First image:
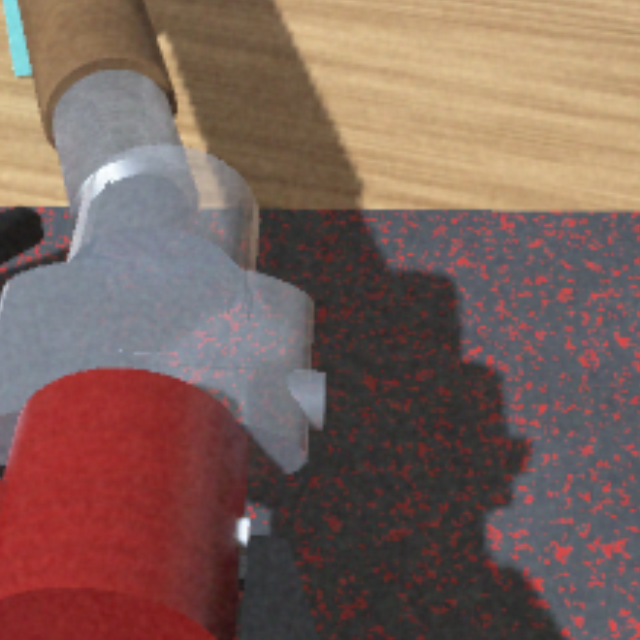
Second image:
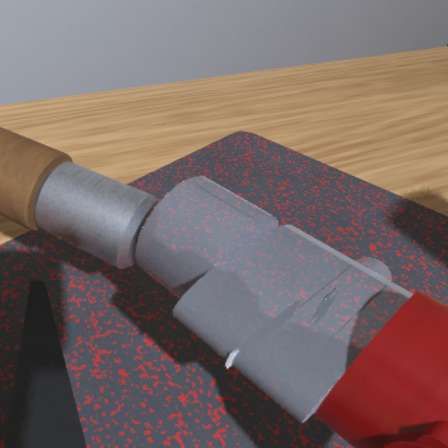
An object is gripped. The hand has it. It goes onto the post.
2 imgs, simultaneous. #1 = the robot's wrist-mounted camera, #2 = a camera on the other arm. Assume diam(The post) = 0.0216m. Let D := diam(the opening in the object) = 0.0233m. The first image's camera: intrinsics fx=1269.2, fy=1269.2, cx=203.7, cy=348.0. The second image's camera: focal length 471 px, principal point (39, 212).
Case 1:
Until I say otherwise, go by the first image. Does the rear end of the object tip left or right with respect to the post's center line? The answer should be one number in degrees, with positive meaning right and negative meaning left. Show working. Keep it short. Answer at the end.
Leading end at (170, 215)
50 mm back along its center line: (131, 455)
If it were straight, that would be at (240, 448)
The difference has a component of 107.0 px left
At about 7.53 px/mm, that's 107.0 / 7.53 = 14.2 mm
Its rear end leans asin(14.2 / 50) = 16° that way, so its leading end points right
Answer: -16
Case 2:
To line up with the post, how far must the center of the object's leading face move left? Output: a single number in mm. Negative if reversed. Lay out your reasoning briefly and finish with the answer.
Leading end at (170, 215), post at (138, 217)
Gap along the axis ≈ 5.7 mm
Pushed straight on, it lands at (164, 194)
Its miss has a component of 31.5 px right
Scale that way ≈ 6.09 px/mm
Offset = 31.5 / 6.09 = 5.2 mm
Answer: +5.2
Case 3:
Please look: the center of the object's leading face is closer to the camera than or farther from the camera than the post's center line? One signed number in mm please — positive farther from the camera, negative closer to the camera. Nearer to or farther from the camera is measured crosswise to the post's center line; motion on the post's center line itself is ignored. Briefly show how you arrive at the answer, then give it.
The first image: leading end at (170, 215), post at (138, 217)
The second image: leading end at (174, 224), post at (143, 235)
Let g be the gap along the axis, d the offset away from the first image's camera, and s the offset to the right in the first image
s ≈ 5.2 mm
In the first image it looks 1.1 mm out along the axis: 0.64 g + 0.77 d - 0.01 s = 1.1
In the second image it looks 5.8 mm out along the axis: 0.97 g + 0.19 d + 0.17 s = 5.8
Solving: g = 5.7 mm, d = -3.2 mm
Answer: -3.2
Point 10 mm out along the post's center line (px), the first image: (148, 256)
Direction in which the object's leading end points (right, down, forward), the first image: [0.09, -0.71, 0.70]
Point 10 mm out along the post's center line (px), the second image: (179, 251)
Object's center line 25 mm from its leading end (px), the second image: (258, 281)
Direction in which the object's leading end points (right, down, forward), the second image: [-0.59, -0.51, 0.62]
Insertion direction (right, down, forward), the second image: [-0.80, -0.39, 0.46]
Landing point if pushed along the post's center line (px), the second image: (154, 215)
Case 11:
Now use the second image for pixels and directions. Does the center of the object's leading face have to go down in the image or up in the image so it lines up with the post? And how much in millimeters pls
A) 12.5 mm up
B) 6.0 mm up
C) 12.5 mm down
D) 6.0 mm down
D
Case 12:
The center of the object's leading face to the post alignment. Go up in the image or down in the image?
Down
